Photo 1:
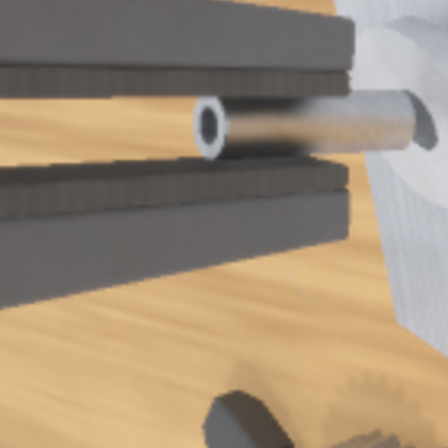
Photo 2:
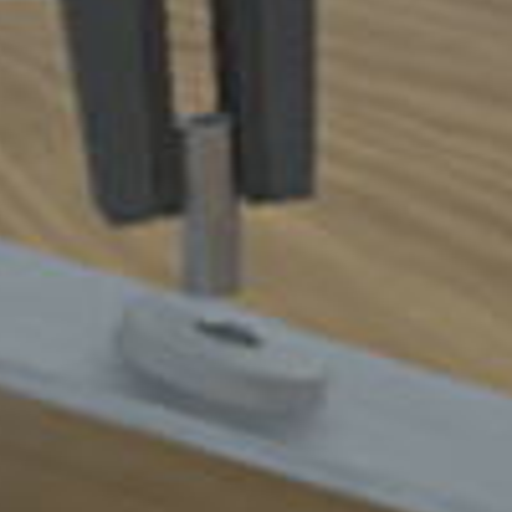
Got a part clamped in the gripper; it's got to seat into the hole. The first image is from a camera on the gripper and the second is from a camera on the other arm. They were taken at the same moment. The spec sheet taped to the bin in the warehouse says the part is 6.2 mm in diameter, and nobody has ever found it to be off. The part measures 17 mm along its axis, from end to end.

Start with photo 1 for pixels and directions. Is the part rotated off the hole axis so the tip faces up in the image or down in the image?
Down
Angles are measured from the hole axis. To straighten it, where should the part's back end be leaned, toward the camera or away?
It should be leaned away from the camera.
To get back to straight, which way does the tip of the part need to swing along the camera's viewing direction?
Toward the camera
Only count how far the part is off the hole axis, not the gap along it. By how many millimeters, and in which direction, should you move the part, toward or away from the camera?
3.3 mm away from the camera
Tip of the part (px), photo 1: (397, 120)
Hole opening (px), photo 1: (413, 120)
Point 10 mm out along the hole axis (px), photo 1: (321, 159)
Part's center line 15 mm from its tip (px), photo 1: (231, 124)
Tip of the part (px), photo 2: (214, 288)
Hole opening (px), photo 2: (229, 332)
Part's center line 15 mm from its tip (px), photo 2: (203, 138)
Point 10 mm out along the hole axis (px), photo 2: (259, 234)
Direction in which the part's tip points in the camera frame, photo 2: [0.07, 0.99, 0.15]
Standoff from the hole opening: 3.2 mm
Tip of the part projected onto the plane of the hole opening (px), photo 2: (205, 319)
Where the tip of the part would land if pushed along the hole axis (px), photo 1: (425, 108)
